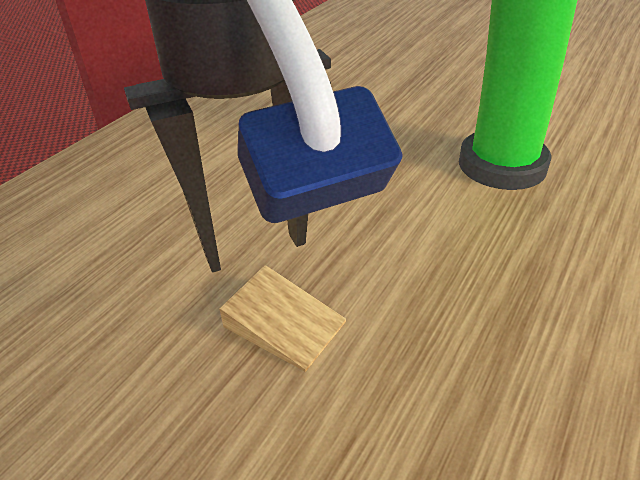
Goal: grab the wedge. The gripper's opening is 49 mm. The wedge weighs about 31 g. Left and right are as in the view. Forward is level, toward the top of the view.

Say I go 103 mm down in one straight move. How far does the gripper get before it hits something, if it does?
About 85 mm
